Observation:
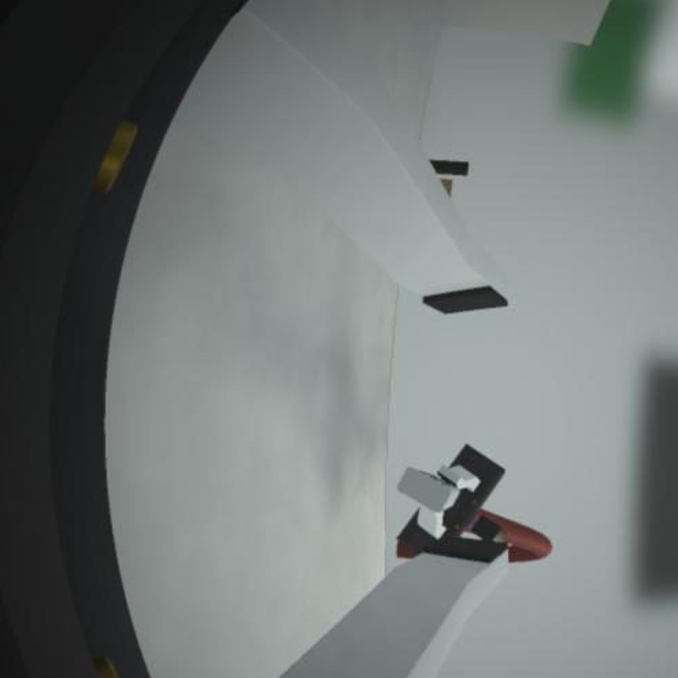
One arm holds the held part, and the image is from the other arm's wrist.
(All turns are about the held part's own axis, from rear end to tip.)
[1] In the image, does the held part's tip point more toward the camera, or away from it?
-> toward

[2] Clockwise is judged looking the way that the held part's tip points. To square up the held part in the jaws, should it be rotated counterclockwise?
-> yes
